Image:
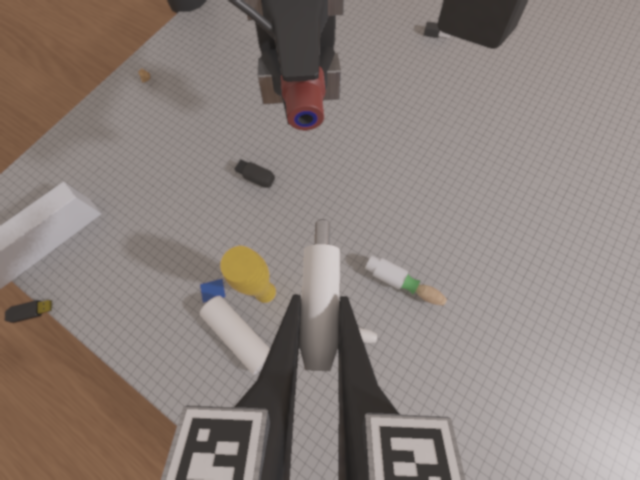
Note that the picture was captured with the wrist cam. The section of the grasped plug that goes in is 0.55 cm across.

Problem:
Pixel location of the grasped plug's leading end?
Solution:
[322, 221]

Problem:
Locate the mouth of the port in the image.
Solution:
[305, 119]

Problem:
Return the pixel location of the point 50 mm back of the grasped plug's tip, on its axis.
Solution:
[317, 370]

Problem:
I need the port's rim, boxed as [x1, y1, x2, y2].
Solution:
[298, 113, 313, 124]

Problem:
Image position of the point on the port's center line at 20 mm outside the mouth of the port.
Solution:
[309, 160]

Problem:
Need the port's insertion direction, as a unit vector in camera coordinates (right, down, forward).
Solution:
[-0.08, -0.93, 0.36]

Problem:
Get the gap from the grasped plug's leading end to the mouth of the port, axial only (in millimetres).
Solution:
45.8 mm

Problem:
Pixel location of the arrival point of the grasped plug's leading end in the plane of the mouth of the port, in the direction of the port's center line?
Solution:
[313, 118]

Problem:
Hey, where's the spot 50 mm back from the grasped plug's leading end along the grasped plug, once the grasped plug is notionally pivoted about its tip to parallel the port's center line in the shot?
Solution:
[336, 370]

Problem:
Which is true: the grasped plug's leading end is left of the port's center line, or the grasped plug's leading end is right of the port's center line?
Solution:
Right

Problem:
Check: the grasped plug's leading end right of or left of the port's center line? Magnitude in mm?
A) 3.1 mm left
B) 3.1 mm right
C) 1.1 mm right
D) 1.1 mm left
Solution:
B

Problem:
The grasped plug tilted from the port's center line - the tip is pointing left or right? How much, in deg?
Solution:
Right, 7 degrees

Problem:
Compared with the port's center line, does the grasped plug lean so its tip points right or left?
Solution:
Right

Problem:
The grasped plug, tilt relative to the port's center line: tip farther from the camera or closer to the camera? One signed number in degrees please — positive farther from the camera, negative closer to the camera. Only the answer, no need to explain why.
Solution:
-1
